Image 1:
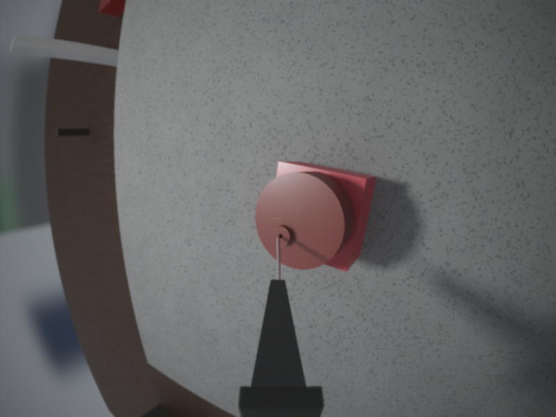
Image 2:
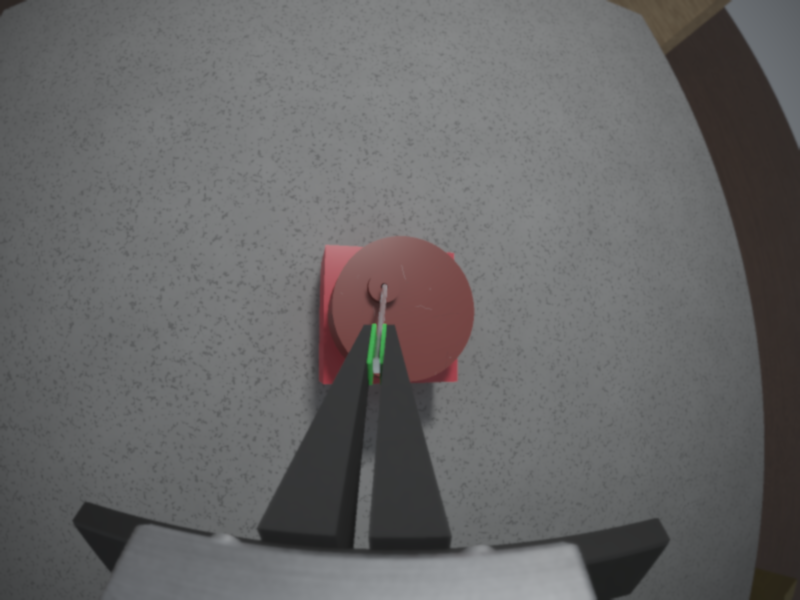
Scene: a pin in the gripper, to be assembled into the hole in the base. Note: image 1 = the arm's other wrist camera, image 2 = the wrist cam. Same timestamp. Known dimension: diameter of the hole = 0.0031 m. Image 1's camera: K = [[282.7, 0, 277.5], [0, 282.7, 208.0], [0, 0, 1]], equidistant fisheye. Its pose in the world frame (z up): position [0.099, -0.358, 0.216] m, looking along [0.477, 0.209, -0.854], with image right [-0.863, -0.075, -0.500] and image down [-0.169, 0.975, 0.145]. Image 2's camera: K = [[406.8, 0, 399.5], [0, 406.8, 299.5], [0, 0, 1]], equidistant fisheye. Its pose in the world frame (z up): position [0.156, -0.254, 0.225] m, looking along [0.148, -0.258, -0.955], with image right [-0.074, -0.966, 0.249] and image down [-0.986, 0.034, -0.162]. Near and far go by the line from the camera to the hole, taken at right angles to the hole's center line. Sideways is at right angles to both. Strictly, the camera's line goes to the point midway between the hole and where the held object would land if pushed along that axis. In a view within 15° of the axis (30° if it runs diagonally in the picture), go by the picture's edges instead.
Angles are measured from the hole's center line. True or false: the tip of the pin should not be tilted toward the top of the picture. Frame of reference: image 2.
True

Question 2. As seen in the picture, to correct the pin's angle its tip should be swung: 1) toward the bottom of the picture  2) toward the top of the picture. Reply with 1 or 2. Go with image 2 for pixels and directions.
1

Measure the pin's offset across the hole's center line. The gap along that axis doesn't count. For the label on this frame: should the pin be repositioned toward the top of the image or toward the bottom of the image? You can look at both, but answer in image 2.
Bottom

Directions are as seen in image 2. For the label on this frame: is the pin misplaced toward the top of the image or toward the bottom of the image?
Top
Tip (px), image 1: [278, 236]
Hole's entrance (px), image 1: [280, 236]
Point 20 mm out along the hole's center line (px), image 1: [265, 243]
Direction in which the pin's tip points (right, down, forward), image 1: [0.00, -0.45, 0.89]
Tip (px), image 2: [384, 284]
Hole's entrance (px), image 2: [384, 286]
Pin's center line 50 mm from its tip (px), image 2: [380, 332]
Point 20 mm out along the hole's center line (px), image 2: [394, 277]
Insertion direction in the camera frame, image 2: [-0.25, 0.16, 0.95]
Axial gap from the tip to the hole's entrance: 1.6 mm
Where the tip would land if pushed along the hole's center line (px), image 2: [384, 284]
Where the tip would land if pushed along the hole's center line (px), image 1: [279, 235]
